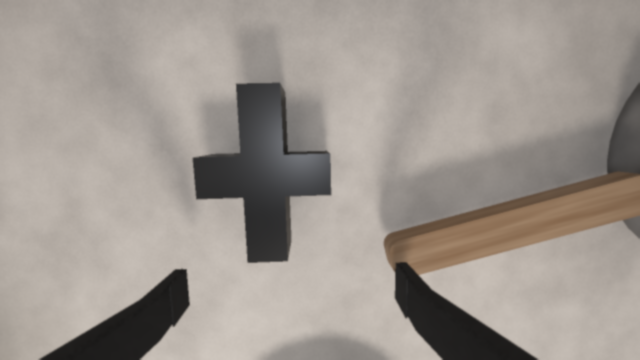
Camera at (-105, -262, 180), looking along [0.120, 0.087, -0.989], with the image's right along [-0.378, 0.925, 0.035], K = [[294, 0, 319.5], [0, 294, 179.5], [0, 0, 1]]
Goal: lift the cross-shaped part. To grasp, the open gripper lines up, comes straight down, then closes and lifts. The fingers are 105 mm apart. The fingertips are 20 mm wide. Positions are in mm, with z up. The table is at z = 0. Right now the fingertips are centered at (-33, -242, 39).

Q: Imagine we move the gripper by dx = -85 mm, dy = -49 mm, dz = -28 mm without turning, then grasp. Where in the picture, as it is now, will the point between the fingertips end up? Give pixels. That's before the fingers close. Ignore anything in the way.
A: (269, 95)

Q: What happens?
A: It's held firmly, and lifts cleanly.

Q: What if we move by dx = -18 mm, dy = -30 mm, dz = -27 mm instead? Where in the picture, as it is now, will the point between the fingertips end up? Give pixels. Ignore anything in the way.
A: (259, 217)

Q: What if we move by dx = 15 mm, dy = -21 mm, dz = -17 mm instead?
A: (250, 279)

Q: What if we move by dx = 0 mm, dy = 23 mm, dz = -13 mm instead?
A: (331, 285)

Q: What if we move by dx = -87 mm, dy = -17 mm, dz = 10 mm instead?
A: (327, 106)

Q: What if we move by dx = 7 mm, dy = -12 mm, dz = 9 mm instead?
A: (262, 297)
